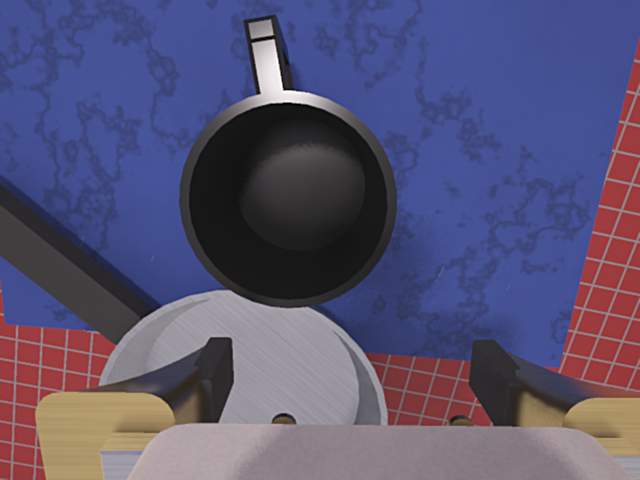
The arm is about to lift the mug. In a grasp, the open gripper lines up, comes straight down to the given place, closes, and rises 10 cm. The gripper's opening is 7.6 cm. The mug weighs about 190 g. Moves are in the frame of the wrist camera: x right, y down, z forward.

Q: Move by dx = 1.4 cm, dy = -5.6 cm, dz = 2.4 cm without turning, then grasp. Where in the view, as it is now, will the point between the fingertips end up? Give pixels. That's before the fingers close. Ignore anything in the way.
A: (383, 195)

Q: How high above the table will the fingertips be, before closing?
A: 6.8 cm

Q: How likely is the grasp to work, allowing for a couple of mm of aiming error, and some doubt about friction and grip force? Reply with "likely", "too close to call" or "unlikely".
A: likely
